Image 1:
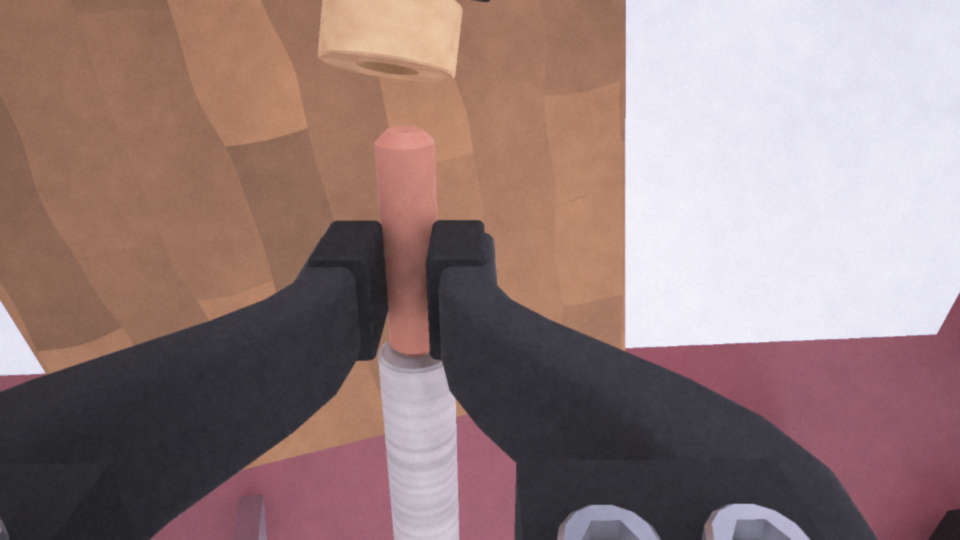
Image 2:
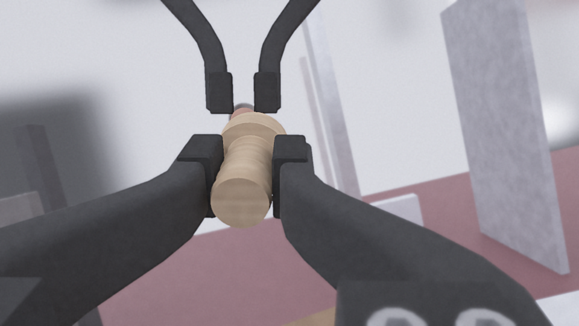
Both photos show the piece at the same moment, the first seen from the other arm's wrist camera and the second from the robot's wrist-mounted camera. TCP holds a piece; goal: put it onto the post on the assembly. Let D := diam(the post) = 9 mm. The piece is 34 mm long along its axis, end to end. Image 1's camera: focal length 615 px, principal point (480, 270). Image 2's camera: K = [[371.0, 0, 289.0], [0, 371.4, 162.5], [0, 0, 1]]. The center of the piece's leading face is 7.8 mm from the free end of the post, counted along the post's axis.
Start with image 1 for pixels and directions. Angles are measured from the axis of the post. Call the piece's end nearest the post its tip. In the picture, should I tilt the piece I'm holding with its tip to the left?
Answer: No

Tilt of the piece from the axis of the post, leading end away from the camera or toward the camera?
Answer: toward

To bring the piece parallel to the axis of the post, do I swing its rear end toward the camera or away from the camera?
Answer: toward

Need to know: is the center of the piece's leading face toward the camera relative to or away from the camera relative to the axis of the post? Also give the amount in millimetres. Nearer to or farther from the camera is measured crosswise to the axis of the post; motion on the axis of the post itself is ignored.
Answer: away, 7.0 mm

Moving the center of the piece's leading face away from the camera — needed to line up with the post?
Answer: no
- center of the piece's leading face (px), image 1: (387, 68)
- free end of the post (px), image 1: (403, 129)
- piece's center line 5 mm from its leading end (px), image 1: (390, 34)
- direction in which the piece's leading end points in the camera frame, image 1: [-0.12, 0.98, 0.15]
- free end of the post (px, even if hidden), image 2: (244, 121)
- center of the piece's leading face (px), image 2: (254, 145)
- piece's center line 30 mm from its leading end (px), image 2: (242, 195)
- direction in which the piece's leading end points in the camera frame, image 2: [0.01, -0.42, 0.91]
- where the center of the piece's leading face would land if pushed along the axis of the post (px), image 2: (253, 142)
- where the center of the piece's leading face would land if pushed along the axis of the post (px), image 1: (390, 120)
